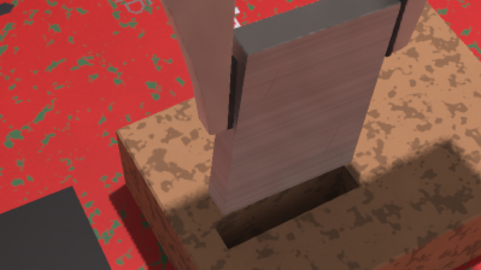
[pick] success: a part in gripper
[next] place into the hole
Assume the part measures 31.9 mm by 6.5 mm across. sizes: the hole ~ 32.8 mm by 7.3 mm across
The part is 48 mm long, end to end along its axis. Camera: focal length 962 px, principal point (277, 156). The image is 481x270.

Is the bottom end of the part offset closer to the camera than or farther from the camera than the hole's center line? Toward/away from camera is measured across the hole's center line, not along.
farther
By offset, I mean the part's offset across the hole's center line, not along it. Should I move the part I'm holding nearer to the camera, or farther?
I should move it nearer.
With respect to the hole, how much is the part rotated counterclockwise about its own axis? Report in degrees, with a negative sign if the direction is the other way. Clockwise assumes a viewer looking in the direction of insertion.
1
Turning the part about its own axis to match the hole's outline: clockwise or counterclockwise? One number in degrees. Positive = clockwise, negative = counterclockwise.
1
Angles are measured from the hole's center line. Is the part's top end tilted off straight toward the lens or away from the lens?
Away from the lens, 4 degrees.
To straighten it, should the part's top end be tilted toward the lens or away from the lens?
Toward the lens, 4 degrees.
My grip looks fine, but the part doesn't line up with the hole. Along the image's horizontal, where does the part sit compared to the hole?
To the left of it.
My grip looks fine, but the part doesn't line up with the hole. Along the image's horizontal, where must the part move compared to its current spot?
To the right of it.
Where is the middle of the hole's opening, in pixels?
(287, 204)
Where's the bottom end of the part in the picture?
(281, 177)
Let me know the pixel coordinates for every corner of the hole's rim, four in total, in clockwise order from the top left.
(212, 223), (342, 162), (359, 186), (228, 249)
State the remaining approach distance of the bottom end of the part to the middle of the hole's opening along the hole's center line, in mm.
6.9 mm
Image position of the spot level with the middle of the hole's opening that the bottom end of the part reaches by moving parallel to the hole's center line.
(280, 194)
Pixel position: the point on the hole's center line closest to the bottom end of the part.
(288, 187)
